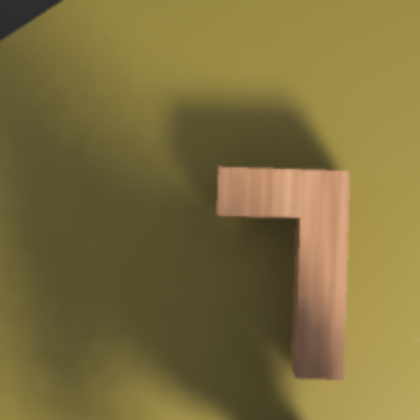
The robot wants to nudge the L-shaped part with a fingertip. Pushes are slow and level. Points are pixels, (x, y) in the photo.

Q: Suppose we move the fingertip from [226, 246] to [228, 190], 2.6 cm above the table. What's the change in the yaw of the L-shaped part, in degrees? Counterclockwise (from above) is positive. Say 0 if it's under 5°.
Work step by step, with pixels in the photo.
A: In the photo, it goes mostly up.
The center of mass is at [302, 249].
The push's line passes left of the center of mass.
Pushing up, left of the center of mass, turns it clockwise.
Answer: -20
